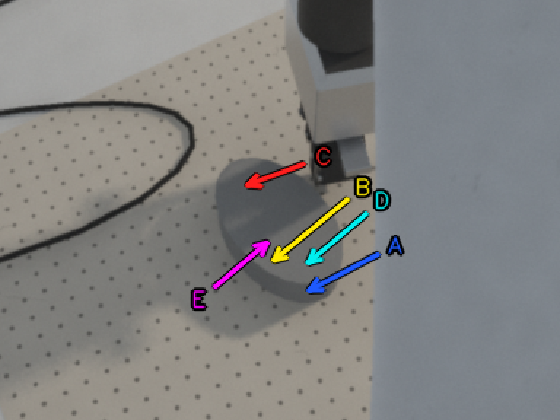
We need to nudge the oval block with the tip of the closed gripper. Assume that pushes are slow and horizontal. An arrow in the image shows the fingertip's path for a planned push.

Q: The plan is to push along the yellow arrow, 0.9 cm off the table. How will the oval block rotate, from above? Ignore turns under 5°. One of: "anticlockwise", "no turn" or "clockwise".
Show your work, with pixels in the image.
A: The push goes from (347, 199) to (273, 260).
In the image, it goes mostly left.
The center of mass is at (277, 229).
The push's line passes below the center of mass.
Pushing left, below the center of mass, turns it clockwise.
Answer: clockwise
